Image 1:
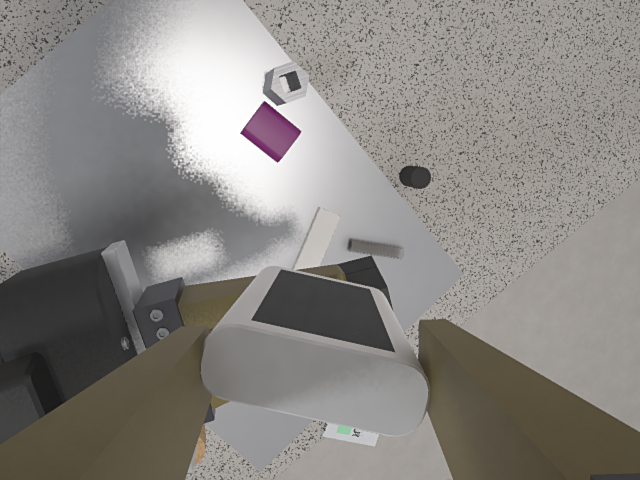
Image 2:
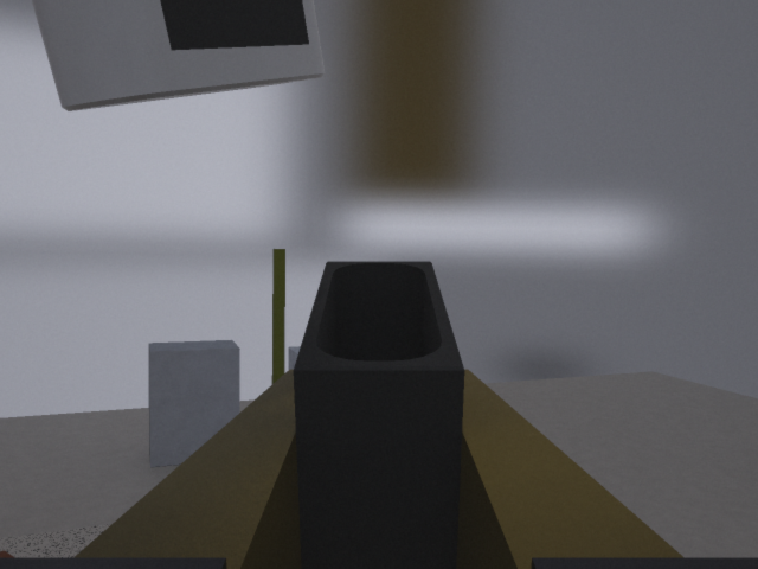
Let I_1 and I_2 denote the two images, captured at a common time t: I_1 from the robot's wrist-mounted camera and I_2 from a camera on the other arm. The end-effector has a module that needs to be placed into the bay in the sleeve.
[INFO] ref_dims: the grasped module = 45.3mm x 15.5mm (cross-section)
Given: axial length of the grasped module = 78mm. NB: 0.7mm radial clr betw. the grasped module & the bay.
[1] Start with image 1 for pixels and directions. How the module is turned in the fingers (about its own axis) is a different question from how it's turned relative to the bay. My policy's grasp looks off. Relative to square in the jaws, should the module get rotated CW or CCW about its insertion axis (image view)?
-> CCW
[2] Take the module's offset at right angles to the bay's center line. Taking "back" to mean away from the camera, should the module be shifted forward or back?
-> back
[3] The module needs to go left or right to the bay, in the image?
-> Right
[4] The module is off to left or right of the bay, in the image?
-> Left
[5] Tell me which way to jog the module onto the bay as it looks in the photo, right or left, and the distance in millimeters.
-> Right, 3.1 millimeters
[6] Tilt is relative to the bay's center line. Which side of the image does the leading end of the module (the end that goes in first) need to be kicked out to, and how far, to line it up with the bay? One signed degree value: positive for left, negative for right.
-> 2°
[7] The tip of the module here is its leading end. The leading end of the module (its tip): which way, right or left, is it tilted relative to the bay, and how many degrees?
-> Right, 2°
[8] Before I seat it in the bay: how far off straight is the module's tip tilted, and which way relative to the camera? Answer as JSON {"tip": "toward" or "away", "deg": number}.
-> {"tip": "away", "deg": 8}
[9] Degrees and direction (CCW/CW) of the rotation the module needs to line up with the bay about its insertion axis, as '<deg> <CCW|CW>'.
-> 27 CCW
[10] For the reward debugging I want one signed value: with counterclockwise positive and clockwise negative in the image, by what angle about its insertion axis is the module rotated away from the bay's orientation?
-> -27°
